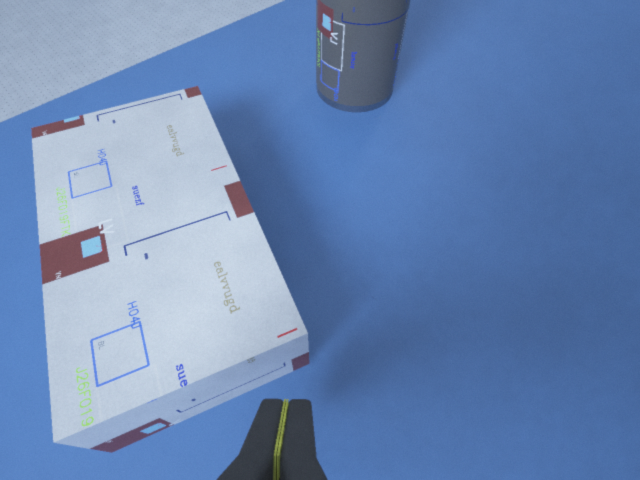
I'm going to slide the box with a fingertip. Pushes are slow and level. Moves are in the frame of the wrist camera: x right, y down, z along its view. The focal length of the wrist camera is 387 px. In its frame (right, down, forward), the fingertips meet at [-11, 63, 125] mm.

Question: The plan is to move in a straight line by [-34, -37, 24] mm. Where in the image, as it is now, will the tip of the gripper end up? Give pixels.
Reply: [202, 305]

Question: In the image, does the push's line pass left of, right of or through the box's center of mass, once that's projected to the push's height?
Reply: Through it

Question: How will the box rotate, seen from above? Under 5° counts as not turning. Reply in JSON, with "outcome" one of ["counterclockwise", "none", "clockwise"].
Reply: {"outcome": "none"}

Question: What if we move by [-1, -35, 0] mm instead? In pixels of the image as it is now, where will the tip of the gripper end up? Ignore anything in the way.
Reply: [282, 324]

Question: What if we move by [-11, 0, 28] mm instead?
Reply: [263, 398]

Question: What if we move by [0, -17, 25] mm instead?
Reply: [291, 358]

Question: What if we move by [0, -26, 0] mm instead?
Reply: [286, 354]
